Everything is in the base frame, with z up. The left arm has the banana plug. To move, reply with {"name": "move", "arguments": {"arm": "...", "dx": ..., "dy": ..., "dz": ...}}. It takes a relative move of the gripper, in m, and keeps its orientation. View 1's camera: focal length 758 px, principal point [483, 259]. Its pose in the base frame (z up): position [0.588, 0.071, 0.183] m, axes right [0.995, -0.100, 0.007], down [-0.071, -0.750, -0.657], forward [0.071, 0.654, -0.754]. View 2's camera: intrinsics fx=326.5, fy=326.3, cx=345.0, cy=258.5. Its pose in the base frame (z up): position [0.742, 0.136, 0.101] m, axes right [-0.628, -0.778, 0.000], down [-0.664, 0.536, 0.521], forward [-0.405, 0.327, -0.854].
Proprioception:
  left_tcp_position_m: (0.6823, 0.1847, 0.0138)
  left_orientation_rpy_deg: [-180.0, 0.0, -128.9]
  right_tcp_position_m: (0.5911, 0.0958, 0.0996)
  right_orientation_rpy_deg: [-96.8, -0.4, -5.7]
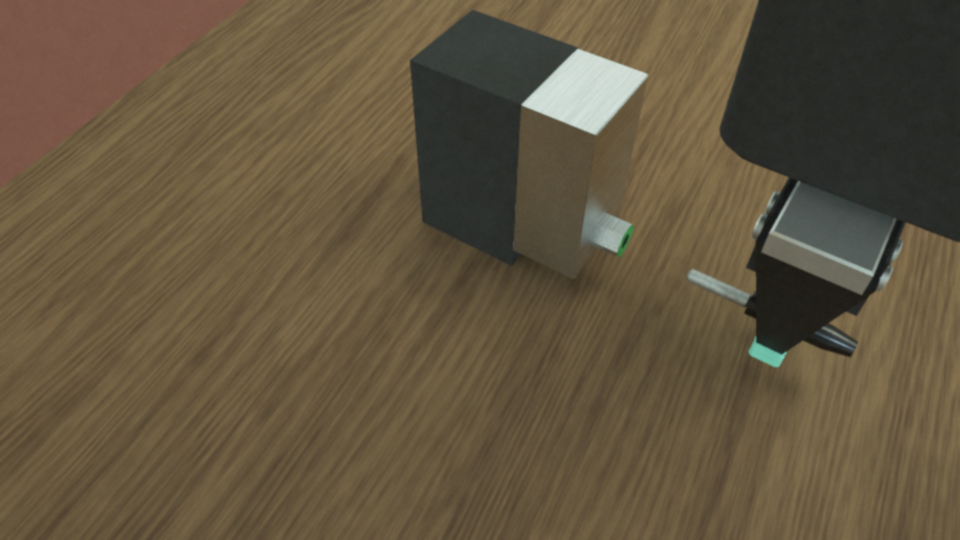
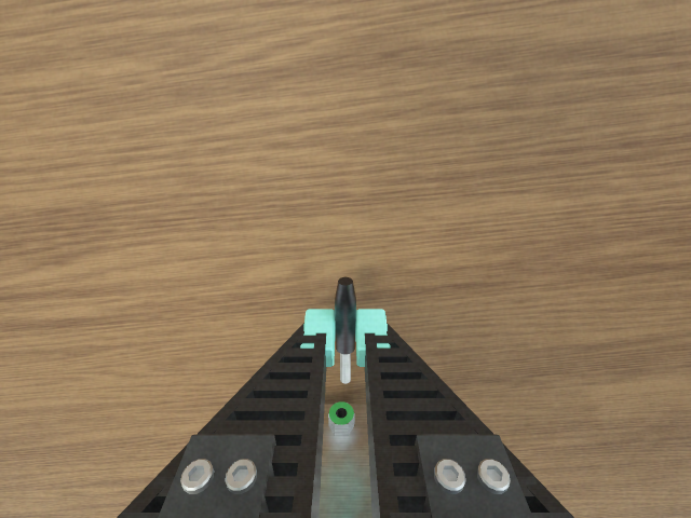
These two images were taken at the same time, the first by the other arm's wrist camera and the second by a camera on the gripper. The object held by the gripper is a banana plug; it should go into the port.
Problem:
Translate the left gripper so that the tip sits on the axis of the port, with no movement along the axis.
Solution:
{"name": "move", "arguments": {"arm": "left", "dx": 0.0011, "dy": 0.0013, "dz": 0.0000}}
